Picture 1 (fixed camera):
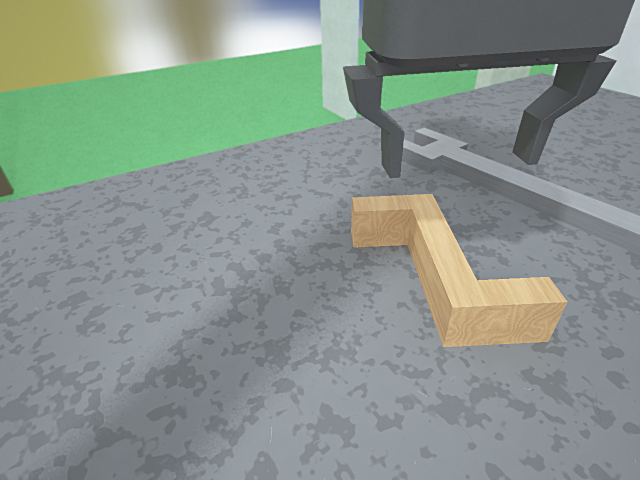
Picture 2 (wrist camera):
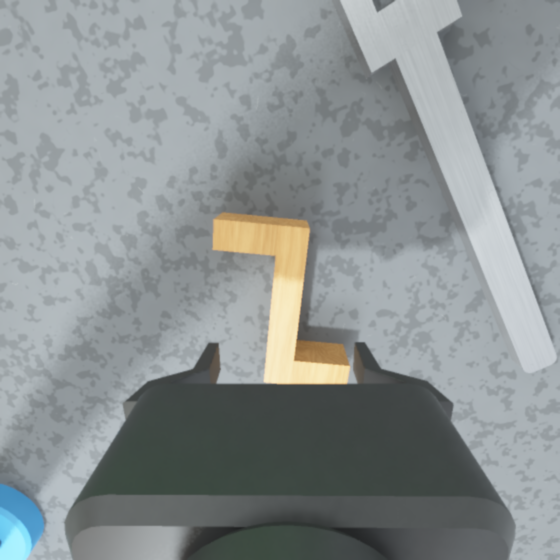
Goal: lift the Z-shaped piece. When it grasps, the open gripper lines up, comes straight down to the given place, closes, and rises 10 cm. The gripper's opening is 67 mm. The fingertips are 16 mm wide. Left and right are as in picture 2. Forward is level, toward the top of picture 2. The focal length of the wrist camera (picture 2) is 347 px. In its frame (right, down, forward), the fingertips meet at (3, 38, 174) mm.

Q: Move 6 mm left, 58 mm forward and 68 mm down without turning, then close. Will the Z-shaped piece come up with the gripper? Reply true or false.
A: false

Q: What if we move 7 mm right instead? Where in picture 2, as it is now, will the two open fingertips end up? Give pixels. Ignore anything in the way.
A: (233, 356) and (367, 356)

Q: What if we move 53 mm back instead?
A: (225, 440) and (347, 440)

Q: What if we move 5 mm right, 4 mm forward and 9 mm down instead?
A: (232, 341) and (360, 341)

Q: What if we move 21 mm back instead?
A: (222, 391) and (350, 391)
